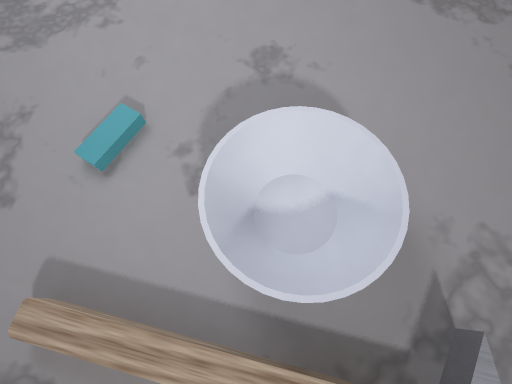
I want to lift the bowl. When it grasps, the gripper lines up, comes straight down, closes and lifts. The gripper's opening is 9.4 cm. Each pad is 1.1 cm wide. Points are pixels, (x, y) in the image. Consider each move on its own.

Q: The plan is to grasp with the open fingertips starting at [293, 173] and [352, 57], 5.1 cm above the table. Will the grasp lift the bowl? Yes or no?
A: No

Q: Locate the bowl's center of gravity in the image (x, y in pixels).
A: [297, 205]

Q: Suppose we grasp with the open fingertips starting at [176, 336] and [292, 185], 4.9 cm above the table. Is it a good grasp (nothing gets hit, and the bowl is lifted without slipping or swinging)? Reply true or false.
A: false
